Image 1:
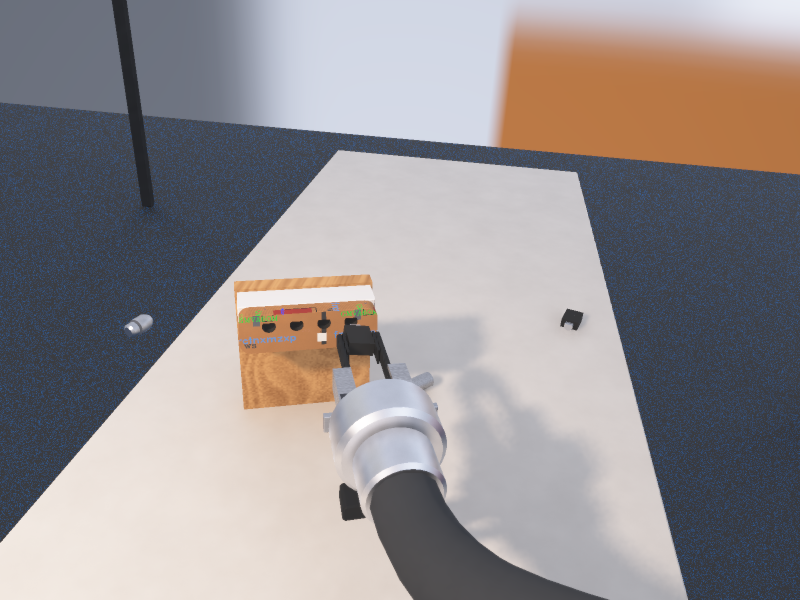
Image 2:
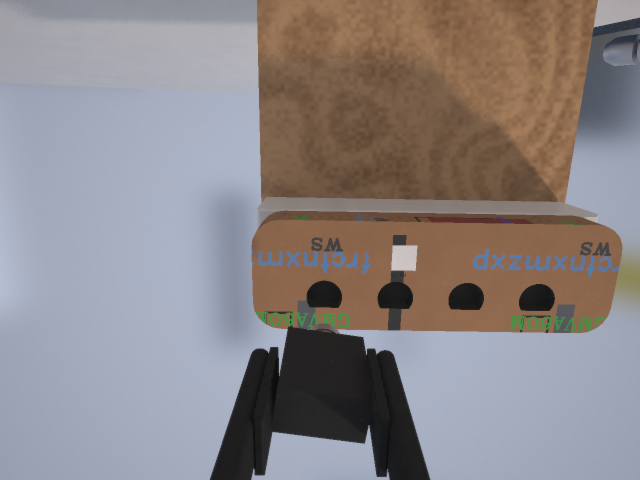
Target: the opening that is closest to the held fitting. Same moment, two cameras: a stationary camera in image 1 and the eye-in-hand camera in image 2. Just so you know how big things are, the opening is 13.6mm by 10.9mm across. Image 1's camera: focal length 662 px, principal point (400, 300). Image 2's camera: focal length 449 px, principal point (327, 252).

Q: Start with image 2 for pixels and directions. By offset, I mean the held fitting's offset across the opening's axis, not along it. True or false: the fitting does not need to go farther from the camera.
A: True

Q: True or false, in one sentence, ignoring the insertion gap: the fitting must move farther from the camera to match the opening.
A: False, it must not move farther from the camera.

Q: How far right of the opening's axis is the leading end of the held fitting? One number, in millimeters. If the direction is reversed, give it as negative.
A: 0

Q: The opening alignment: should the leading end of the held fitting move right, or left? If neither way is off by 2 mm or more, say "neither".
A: neither

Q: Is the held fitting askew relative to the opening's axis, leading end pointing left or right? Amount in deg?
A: 0°

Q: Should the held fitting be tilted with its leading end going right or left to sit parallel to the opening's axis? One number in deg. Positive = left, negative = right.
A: 0

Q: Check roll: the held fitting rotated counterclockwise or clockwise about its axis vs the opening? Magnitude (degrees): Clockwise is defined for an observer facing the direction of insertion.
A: clockwise, 8°
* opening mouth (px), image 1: (351, 321)
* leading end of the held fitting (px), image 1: (354, 327)
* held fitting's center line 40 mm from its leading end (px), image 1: (361, 349)
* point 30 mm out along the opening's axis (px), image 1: (355, 337)
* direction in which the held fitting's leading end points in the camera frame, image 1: [-0.21, -0.46, 0.86]
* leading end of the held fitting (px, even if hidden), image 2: (322, 339)
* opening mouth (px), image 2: (324, 297)
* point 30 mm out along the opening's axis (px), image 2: (323, 332)
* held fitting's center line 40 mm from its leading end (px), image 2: (321, 415)
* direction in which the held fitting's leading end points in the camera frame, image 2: [0.00, -0.29, 0.96]
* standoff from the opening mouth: 22 mm
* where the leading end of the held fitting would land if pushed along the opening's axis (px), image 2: (323, 312)
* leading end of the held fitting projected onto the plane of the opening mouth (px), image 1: (351, 316)

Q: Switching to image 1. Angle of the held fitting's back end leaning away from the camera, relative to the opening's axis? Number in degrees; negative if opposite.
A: -1
